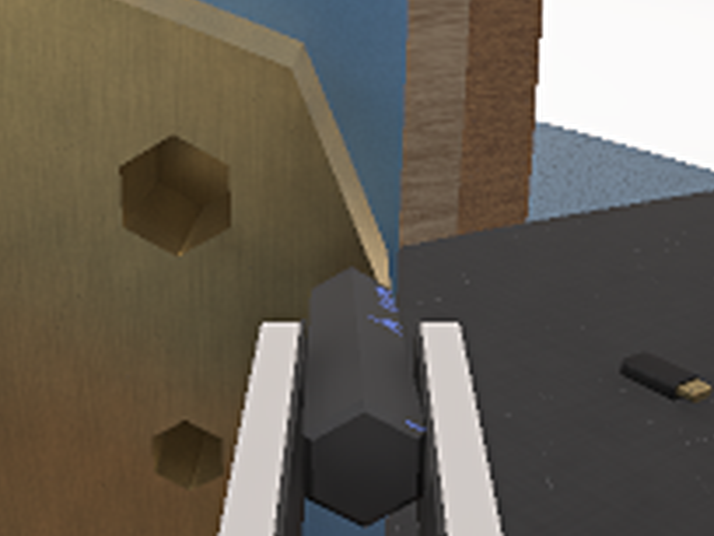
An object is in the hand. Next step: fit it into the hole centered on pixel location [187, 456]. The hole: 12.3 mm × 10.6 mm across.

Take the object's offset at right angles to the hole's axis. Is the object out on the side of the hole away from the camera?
No
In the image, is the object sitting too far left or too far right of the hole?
Right
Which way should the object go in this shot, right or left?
It should go left.
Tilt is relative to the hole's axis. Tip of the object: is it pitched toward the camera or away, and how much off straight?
Away, 7°
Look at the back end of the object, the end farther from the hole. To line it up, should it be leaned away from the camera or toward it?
Away
